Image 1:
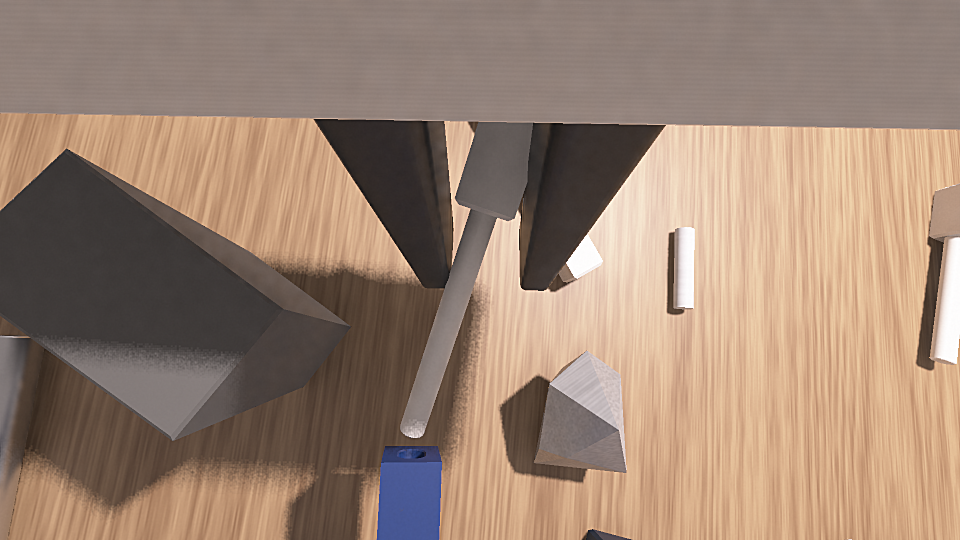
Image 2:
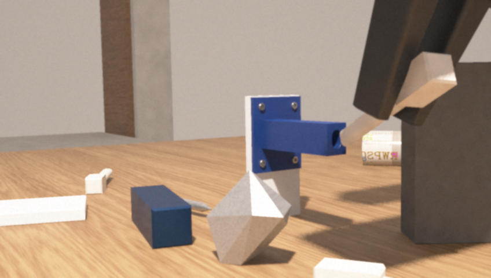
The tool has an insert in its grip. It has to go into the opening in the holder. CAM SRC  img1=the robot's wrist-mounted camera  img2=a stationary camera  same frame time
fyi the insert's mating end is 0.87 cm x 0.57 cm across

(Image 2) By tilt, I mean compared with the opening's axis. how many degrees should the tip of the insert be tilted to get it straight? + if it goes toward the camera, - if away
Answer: +18°
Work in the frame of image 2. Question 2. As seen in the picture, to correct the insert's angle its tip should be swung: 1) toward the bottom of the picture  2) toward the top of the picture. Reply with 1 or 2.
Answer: 2
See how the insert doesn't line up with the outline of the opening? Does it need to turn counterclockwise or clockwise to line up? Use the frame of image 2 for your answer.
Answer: counterclockwise
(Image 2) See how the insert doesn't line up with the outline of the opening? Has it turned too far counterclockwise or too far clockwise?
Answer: clockwise
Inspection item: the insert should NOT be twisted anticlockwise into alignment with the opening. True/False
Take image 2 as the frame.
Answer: False
